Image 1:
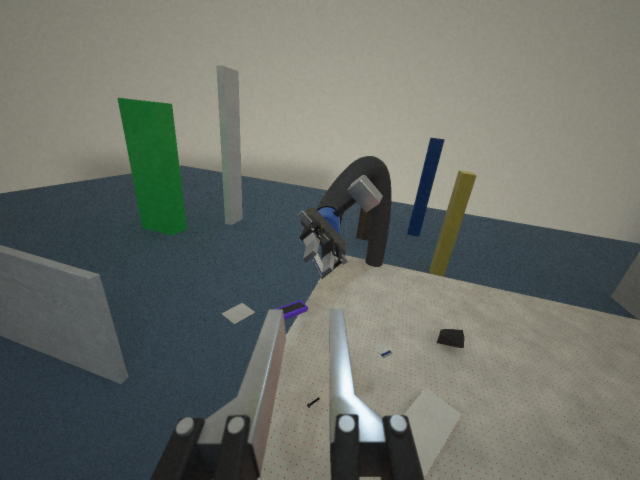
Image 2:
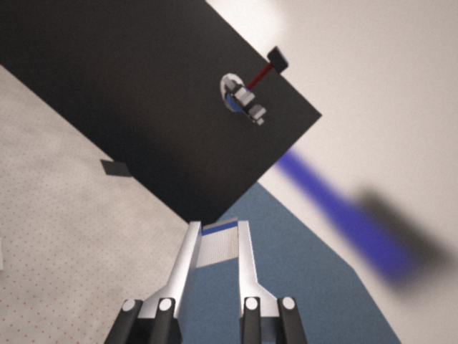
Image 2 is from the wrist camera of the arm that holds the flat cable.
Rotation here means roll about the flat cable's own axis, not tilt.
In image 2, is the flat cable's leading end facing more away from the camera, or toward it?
away
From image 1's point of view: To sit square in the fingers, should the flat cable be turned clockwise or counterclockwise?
counterclockwise
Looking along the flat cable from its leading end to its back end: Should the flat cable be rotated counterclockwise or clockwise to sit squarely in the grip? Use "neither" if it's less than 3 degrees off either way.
counterclockwise
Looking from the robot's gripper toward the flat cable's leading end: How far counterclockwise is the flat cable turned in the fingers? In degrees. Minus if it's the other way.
18
